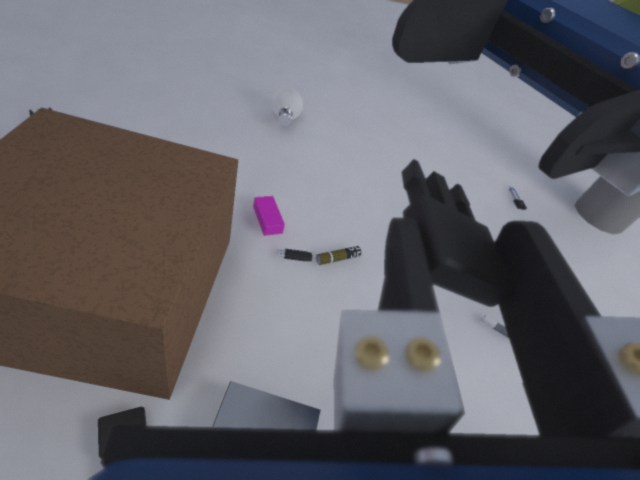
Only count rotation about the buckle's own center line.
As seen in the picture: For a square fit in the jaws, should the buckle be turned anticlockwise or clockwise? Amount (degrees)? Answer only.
31 degrees anticlockwise
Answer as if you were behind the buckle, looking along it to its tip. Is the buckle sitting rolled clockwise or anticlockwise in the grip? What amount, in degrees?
31 degrees clockwise
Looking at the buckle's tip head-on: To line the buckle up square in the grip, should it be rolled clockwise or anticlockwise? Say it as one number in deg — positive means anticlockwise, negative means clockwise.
-31
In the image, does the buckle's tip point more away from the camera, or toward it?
Away
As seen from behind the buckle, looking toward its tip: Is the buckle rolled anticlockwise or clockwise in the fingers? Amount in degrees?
31 degrees clockwise
